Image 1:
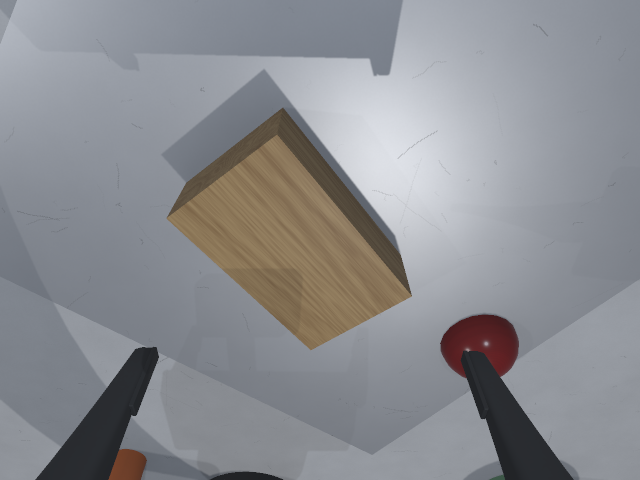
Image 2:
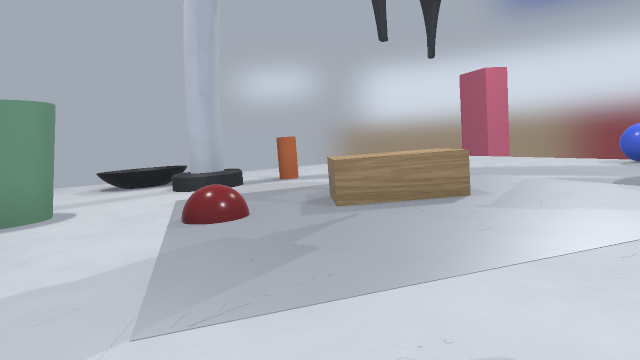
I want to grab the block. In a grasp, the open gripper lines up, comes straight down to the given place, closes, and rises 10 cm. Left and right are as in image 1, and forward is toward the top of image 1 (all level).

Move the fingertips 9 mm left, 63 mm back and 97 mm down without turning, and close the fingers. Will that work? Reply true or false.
false

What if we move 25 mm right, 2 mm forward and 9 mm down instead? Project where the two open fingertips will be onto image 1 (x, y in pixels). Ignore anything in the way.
[250, 324] and [538, 327]

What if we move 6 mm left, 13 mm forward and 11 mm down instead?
[138, 291] and [438, 295]

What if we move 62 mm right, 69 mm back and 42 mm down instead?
[356, 387] and [547, 389]

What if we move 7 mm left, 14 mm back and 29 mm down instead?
[170, 315] and [412, 318]

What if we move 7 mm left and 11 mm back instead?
[140, 377] and [430, 380]

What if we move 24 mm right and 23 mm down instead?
[252, 297] and [515, 301]

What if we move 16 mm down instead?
[173, 312] and [447, 316]
